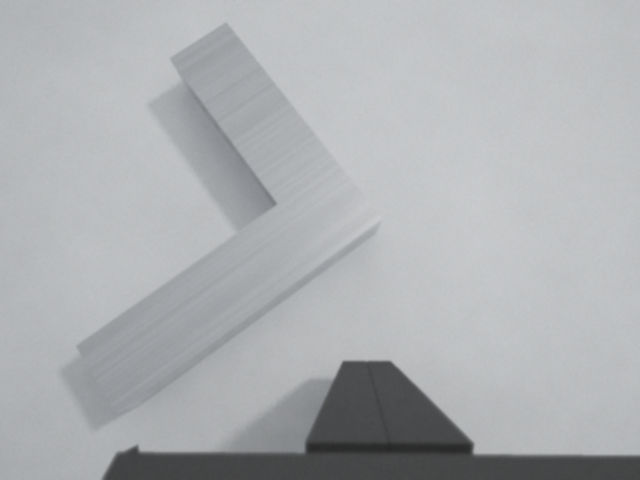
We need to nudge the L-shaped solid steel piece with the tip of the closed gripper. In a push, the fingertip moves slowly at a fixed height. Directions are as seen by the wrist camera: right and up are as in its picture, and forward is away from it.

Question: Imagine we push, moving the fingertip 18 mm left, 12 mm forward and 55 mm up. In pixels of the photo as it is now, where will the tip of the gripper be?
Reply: [304, 192]

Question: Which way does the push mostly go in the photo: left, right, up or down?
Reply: up

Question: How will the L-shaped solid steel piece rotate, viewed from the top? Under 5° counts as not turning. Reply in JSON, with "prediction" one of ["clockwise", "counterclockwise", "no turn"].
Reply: {"prediction": "counterclockwise"}

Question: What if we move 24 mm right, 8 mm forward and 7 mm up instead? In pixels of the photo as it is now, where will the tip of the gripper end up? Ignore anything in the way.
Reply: [443, 350]

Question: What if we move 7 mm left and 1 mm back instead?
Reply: [339, 381]

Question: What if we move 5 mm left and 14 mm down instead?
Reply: [346, 431]

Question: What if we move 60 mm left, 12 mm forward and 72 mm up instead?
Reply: [167, 135]
